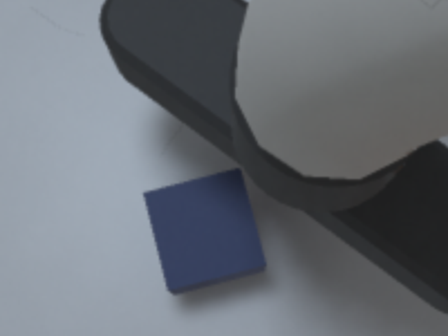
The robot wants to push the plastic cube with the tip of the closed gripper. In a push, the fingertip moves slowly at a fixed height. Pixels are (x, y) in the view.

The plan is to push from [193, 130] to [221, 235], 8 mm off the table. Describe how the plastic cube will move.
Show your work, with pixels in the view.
In the view, it goes mostly down.
The center of mass is at [206, 233].
The push's line passes right of the center of mass.
Pushing down, right of the center of mass, turns it clockwise.
Answer: It slides, and turns clockwise by about 50° (seen from above).
